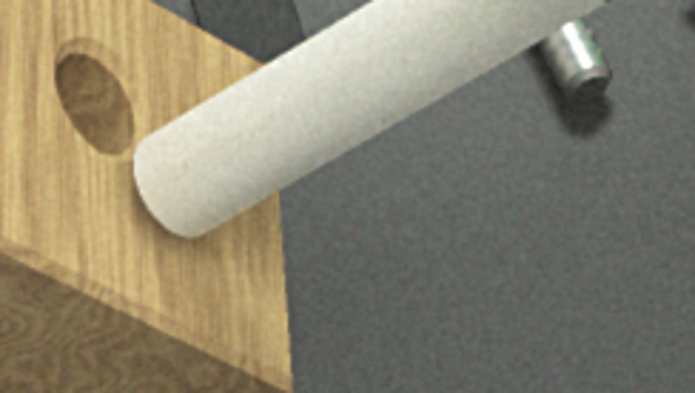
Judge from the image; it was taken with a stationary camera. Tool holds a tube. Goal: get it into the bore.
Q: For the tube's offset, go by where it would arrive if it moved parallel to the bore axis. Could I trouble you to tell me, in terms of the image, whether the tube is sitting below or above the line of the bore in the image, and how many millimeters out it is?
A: Below, 14.7 mm
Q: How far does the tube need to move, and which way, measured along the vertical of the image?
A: 14.7 mm toward the top
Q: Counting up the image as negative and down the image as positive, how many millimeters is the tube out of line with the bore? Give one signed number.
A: +14.7 mm
